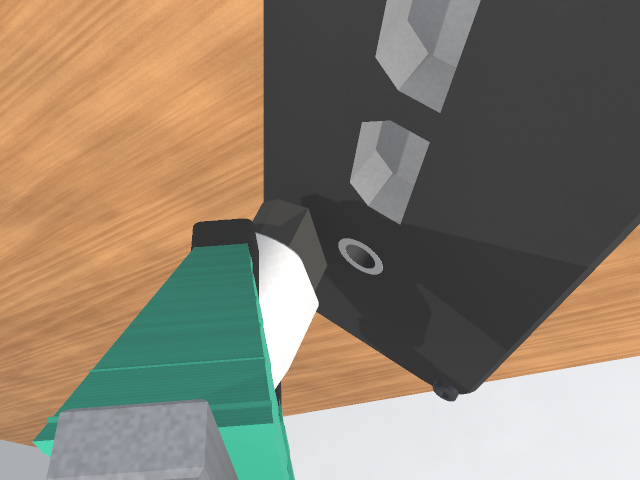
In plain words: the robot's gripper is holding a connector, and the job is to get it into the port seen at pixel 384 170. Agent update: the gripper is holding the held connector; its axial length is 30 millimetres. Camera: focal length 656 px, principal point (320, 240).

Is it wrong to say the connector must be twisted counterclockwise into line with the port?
Yes
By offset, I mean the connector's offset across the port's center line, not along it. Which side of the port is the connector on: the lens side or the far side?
the far side
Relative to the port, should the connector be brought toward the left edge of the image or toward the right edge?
It should be brought toward the right edge.
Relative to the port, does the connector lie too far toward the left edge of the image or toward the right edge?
It lies too far toward the left edge.
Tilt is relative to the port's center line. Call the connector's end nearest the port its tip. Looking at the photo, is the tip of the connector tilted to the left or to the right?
To the left.
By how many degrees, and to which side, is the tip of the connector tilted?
10.8° to the left
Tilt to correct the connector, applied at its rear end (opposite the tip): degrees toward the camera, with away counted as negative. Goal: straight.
3.2°
